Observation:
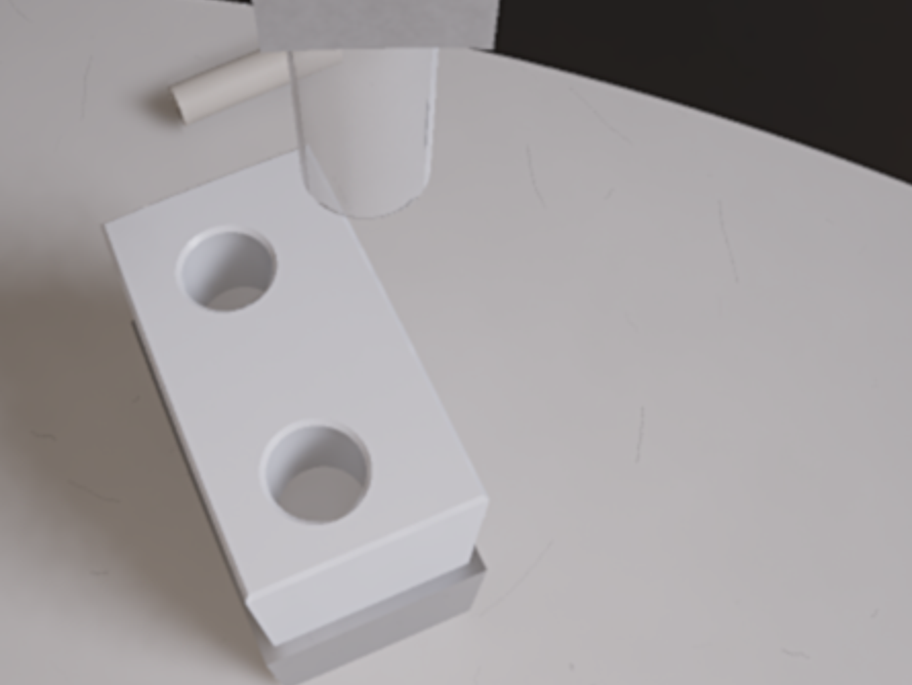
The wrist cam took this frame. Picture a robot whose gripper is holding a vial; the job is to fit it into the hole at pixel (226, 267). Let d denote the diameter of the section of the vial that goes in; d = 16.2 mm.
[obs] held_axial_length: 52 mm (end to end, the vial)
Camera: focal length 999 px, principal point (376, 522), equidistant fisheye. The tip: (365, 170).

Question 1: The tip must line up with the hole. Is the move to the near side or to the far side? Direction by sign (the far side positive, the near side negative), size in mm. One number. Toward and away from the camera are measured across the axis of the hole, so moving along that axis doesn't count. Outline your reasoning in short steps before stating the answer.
Tip at (365, 170), hole at (226, 267)
Gap along the axis ≈ 57.9 mm
Pushed straight in, it lands at (370, 365)
Its miss has a component of 120.7 px to the near side
Scale that way ≈ 4.8 px/mm
Offset = 120.7 / 4.8 = 25.1 mm
Answer: 25.1
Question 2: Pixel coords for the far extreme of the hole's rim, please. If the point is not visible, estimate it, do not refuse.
(221, 230)
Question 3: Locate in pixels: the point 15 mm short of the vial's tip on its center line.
(363, 93)
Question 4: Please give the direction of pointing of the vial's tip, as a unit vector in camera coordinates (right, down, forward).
[0.01, 0.28, 0.96]
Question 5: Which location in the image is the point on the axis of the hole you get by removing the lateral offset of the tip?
(170, 59)
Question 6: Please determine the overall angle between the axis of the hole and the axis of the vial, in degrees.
0
